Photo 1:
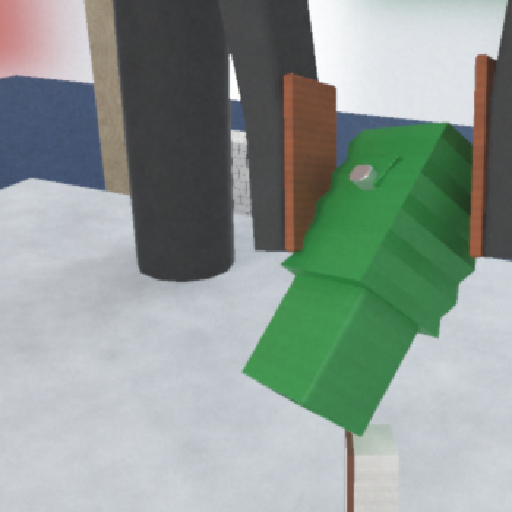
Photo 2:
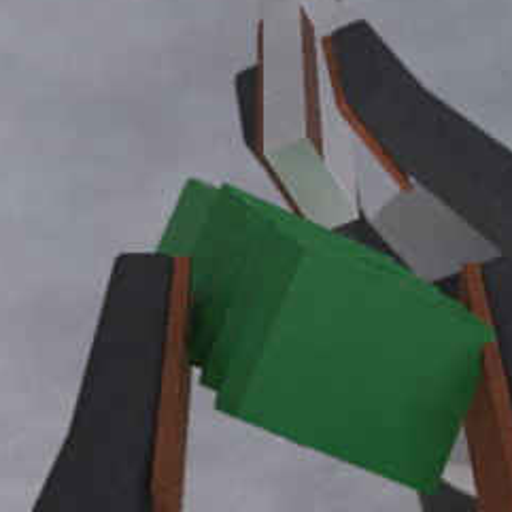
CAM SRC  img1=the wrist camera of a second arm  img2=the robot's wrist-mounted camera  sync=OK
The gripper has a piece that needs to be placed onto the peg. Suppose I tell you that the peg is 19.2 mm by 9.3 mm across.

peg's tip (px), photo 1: x=369, y=439
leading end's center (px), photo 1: x=298, y=403
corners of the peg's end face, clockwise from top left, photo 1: x=344, y=424, x=390, y=424, x=399, y=455, x=346, y=455
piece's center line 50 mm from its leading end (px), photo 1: x=421, y=179
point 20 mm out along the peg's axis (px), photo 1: x=370, y=335
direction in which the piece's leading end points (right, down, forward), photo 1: [-0.48, 0.87, -0.11]
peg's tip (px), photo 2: x=308, y=187
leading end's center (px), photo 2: x=236, y=249
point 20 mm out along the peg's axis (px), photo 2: x=312, y=278
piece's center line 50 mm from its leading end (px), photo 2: x=351, y=358
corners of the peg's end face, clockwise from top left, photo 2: x=255, y=156, x=306, y=135, x=359, y=217, x=309, y=237
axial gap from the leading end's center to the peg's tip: 7.1 mm
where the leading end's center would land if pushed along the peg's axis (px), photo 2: x=237, y=218
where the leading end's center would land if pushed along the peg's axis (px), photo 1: x=298, y=439
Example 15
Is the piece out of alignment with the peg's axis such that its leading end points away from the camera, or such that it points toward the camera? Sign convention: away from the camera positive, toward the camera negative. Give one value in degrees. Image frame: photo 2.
29
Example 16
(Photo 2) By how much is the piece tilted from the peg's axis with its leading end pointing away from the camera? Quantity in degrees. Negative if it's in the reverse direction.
29
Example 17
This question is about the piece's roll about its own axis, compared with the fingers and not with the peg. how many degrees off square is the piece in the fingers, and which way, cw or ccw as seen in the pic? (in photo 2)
25° cw
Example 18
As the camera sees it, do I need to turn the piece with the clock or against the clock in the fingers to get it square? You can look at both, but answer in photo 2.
against
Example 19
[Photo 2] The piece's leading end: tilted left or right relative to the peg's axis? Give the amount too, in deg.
left, 18 degrees
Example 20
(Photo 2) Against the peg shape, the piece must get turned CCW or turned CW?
CW
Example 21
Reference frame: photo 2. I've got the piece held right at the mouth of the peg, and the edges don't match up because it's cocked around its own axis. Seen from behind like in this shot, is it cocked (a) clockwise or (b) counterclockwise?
b
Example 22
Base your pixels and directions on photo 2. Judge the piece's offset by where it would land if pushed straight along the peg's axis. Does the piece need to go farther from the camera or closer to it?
Closer to the camera, by 6.8 mm.
